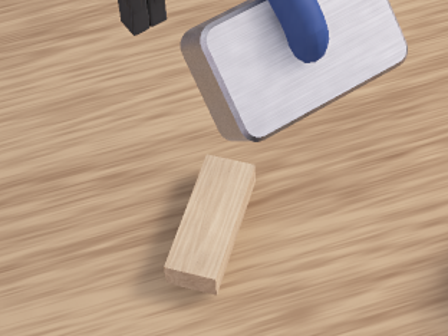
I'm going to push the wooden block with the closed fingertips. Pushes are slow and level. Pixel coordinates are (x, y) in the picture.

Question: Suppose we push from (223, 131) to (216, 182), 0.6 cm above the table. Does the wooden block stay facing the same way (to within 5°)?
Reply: Yes
